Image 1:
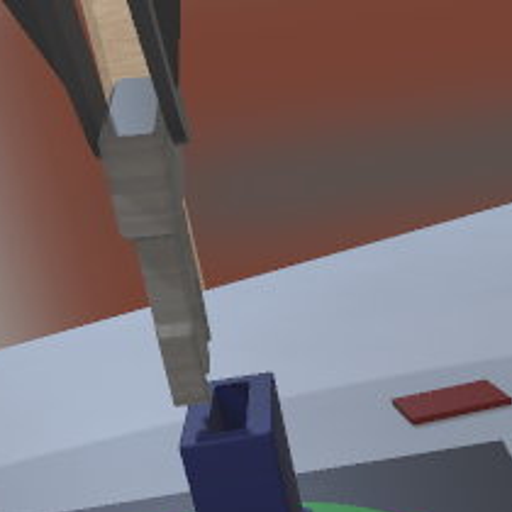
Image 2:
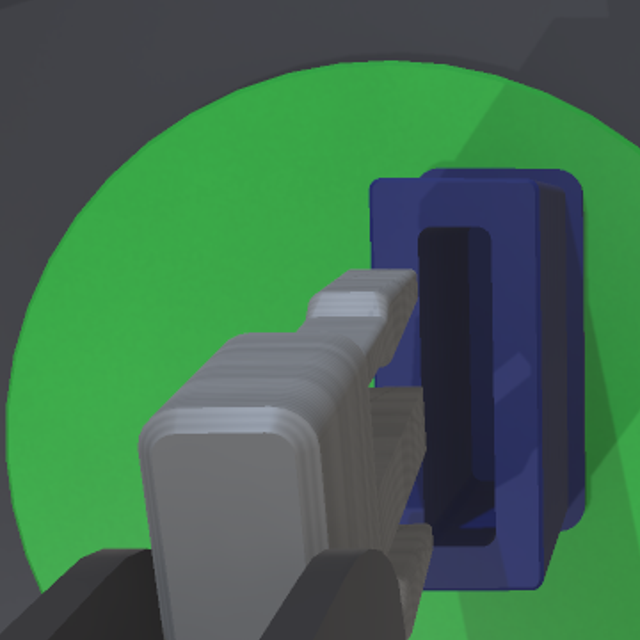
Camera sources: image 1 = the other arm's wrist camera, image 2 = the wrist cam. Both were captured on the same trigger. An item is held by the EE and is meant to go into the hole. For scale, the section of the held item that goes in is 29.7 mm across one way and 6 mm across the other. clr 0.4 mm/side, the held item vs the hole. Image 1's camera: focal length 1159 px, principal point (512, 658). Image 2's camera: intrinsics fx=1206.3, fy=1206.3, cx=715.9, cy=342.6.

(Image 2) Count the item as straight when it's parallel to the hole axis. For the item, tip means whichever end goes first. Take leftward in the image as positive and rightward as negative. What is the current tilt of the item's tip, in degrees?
3°
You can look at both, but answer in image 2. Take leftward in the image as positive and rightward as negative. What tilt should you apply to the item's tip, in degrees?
-3°
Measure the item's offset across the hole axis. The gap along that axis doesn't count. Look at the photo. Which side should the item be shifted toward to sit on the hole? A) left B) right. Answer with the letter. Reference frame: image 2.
B
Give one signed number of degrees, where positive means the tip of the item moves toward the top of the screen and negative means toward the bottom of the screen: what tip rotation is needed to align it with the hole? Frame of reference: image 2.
-11
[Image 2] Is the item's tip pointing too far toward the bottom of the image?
No
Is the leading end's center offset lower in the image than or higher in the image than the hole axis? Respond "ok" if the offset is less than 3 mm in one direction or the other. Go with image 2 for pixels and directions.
ok
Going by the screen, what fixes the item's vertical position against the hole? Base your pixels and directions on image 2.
Bring it higher
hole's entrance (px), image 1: (229, 405)
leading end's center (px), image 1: (193, 369)
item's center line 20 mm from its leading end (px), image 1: (168, 257)
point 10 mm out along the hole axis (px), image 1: (216, 350)
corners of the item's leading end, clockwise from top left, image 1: (178, 338), (211, 335), (210, 402), (173, 407)
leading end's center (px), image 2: (390, 416)
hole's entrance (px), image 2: (457, 389)
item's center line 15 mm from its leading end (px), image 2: (357, 487)
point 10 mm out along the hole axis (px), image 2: (437, 405)
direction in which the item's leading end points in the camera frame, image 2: [-0.09, -0.30, 0.95]
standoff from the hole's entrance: 7.8 mm
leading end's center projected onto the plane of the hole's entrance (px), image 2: (409, 403)
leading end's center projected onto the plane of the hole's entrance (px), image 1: (203, 411)
